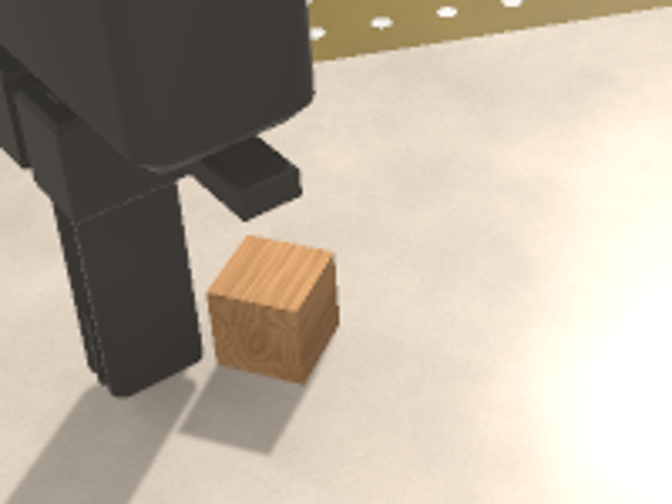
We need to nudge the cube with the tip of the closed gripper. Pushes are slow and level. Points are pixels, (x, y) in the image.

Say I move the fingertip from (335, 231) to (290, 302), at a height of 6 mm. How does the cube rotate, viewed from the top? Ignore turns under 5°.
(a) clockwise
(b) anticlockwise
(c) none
c
